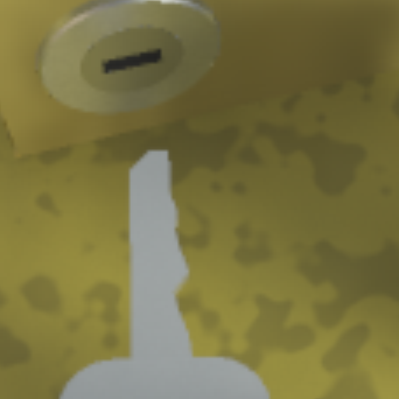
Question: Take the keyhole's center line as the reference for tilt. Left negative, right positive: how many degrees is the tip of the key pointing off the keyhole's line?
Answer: 12°
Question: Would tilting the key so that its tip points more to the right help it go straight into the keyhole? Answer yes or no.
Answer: no
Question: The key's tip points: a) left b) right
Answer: b
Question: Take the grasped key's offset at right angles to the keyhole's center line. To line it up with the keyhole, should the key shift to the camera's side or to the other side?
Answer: the camera's side
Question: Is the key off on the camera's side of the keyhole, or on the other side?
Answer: the other side
